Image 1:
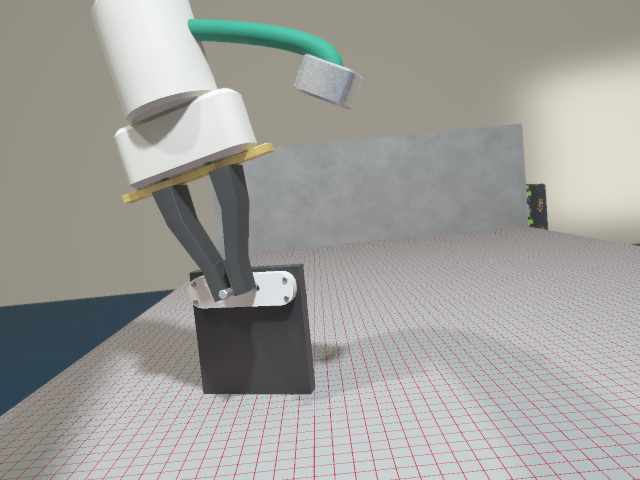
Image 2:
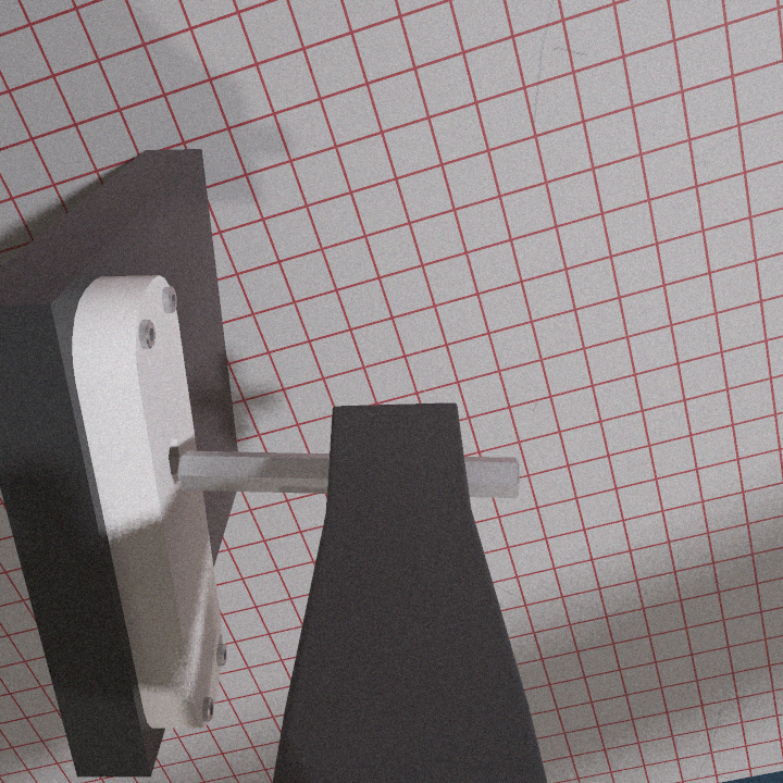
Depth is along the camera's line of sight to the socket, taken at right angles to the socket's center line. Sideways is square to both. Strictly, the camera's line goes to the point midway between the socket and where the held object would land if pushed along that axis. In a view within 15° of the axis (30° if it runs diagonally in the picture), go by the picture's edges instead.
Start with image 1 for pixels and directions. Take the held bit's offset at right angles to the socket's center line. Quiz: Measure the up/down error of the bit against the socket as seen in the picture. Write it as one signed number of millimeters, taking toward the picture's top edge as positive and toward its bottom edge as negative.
+3.7 mm

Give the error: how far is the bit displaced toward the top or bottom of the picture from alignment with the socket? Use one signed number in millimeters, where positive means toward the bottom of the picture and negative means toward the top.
-3.7 mm

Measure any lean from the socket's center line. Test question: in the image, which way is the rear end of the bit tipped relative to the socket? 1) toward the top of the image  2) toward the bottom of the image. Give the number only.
1

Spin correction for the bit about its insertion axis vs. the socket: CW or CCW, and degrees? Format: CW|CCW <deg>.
CW 12.4
